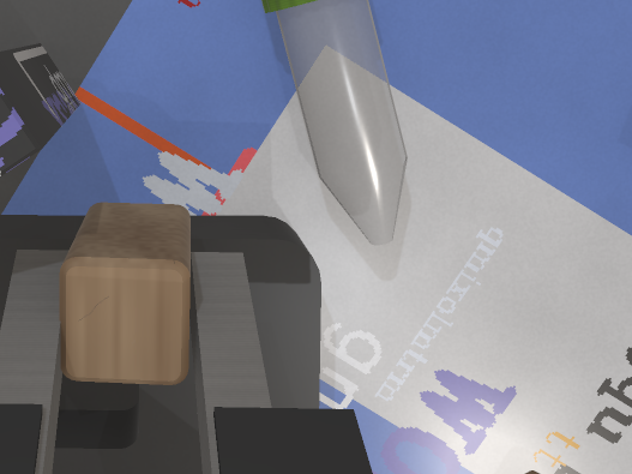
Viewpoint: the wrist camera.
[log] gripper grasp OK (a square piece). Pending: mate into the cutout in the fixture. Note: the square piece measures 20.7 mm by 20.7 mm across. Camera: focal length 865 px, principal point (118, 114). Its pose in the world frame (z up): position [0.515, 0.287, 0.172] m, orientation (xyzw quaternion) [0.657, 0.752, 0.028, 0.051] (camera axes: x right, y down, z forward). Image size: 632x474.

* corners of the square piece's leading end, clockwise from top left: (93, 206), (184, 209), (183, 297), (93, 294)

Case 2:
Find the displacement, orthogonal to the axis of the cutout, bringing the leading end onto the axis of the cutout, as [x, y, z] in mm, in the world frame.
[34.3, -7.2, 0.0]

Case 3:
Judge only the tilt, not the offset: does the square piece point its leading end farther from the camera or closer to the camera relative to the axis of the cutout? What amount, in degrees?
closer, 2 degrees

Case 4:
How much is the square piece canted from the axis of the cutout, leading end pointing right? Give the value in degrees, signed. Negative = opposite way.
2
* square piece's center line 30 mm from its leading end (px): (127, 304)

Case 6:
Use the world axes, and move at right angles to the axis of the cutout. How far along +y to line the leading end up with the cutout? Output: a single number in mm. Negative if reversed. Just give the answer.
-7.2
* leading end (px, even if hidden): (138, 252)
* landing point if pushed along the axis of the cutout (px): (138, 244)

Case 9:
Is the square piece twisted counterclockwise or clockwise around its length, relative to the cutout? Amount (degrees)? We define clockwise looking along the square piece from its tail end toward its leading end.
clockwise, 1 degree

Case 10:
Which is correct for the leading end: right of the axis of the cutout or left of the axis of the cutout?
right
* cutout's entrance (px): (83, 395)
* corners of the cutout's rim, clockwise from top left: (27, 341), (138, 342), (139, 449), (29, 447)

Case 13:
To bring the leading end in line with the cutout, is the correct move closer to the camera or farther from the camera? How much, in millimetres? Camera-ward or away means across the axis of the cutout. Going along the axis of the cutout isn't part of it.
farther, 34.4 mm
